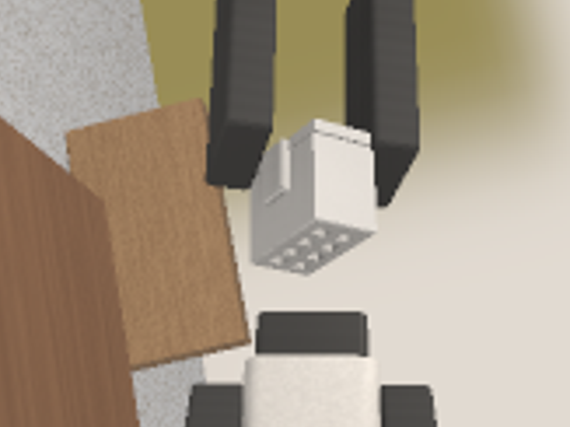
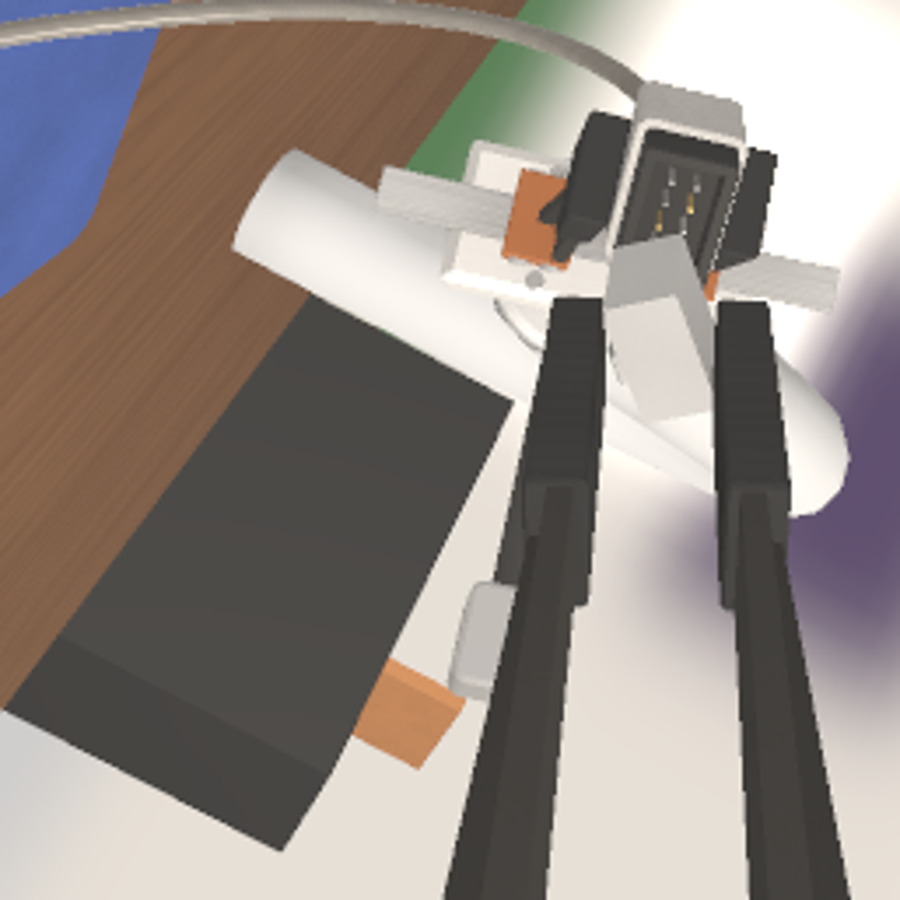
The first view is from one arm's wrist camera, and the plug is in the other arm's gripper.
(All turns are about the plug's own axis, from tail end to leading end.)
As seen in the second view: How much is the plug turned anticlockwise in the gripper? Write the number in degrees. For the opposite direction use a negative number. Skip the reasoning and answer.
18.4
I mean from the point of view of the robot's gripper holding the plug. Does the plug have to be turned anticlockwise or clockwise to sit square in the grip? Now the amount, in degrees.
18.4° clockwise
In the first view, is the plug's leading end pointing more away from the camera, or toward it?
toward
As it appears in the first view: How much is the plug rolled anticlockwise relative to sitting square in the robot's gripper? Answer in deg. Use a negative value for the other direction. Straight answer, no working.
-18.4
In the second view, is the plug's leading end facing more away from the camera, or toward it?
away
